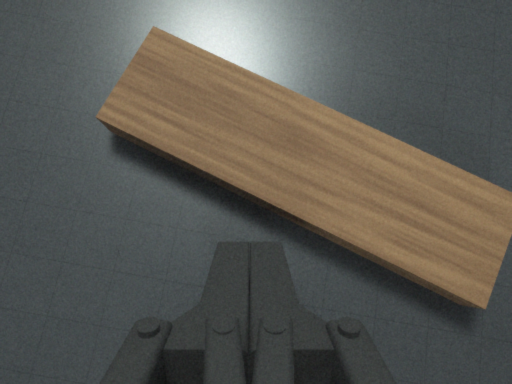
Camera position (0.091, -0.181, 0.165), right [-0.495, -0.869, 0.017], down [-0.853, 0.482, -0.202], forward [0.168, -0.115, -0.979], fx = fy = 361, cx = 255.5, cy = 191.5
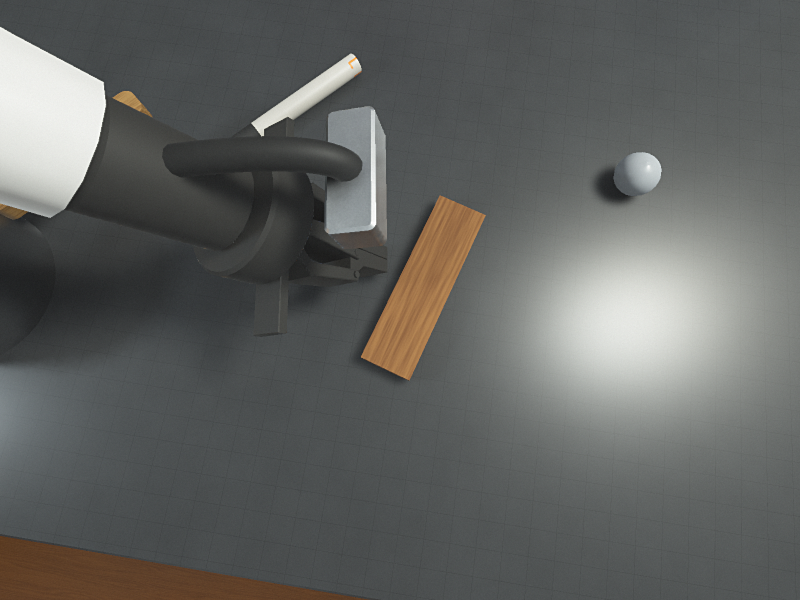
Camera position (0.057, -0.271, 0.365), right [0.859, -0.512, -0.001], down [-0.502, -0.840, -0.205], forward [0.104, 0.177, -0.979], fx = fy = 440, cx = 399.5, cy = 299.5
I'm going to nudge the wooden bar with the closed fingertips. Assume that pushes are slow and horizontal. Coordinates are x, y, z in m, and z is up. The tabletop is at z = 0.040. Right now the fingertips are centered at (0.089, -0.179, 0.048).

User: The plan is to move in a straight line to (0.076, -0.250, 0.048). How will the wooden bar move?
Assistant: It slides, and turns counterclockwise by about 25° (seen from above).
